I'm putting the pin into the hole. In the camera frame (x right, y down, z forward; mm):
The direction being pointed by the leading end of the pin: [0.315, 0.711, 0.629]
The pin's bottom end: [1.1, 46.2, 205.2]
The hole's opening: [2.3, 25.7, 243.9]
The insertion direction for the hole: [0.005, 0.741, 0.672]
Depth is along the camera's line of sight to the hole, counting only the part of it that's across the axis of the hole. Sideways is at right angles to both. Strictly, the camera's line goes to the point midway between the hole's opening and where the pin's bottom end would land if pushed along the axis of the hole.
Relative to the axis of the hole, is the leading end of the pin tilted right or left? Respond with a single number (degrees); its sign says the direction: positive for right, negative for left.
18
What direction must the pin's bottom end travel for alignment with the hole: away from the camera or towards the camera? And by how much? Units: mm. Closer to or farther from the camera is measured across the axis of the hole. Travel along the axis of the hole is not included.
Away, 42 mm
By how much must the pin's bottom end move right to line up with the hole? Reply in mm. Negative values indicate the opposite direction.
1
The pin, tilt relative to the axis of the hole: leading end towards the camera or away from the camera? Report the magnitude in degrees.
Towards, 1°
